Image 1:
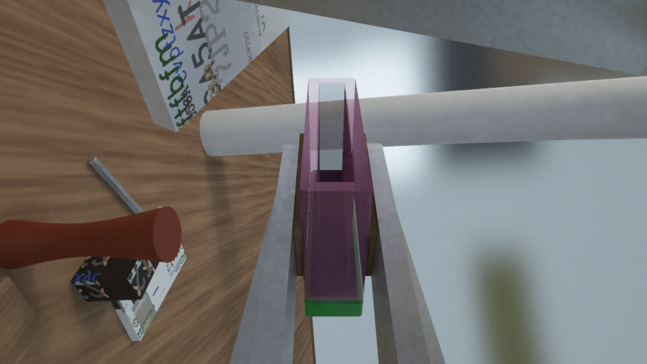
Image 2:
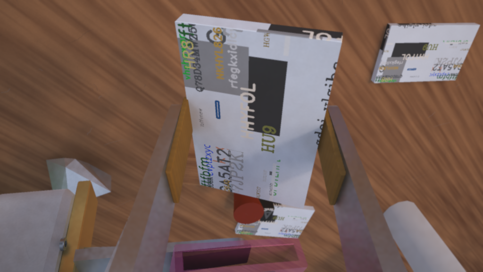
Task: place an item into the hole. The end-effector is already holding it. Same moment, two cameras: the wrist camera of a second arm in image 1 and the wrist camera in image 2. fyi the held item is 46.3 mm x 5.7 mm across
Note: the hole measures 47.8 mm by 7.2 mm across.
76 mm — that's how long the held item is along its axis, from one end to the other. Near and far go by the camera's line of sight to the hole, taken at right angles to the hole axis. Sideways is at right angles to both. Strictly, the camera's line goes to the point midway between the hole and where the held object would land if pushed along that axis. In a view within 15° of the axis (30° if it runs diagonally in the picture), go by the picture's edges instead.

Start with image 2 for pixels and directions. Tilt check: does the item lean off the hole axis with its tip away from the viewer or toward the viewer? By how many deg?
8 deg away
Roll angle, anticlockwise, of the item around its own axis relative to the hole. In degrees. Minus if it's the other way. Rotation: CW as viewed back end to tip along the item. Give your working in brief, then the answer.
Across its tip, its midline runs from (202, 180) to (304, 203)
Matched to the hole, that would run from (199, 200) to (301, 183)
So it's rolled about 27° clockwise
=> -27
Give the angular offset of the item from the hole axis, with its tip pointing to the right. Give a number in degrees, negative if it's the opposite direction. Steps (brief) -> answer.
Tip at (251, 191)
50 mm back along its center line: (254, 100)
If it were straight, that would be at (289, 100)
The difference has a component of 31.1 px to the left
At about 2.98 px/mm, that's 31.1 / 2.98 = 10.4 mm
Its back end leans asin(10.4 / 50) = 12° that way, so its tip points to the right
=> 12
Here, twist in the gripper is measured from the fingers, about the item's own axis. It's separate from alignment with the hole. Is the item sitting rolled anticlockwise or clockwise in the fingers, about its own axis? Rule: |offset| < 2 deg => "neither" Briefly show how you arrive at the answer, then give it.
Across its tip, its midline runs from (202, 180) to (304, 203)
Square in the fingers, that would run from (199, 190) to (304, 192)
So it's rolled about 15° clockwise
=> clockwise
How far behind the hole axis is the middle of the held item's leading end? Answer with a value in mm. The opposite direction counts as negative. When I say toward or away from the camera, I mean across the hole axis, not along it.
23.3
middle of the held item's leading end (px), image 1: (231, 67)
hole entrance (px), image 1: (333, 122)
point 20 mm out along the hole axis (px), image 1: (334, 36)
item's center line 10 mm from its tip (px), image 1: (223, 28)
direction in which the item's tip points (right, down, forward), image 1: [0.01, 0.65, 0.76]
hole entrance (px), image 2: (243, 256)
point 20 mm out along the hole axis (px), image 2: (256, 229)
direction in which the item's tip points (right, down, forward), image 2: [0.00, 0.73, 0.69]
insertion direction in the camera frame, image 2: [-0.24, 0.73, 0.64]
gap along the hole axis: 11.0 mm
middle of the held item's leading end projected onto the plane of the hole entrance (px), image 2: (245, 206)
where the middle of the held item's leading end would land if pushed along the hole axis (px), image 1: (237, 110)
